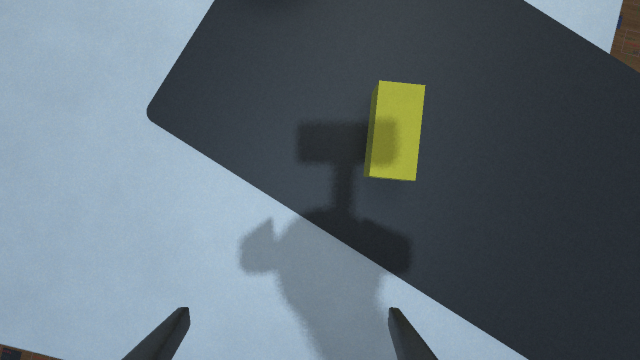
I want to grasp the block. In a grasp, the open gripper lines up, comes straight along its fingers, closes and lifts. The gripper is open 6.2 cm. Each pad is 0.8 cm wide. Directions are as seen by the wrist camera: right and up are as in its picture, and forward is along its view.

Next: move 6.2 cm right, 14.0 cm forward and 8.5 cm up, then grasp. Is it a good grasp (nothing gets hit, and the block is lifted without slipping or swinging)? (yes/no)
yes

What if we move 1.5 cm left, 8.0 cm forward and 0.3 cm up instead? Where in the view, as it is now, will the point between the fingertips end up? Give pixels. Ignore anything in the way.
(276, 251)
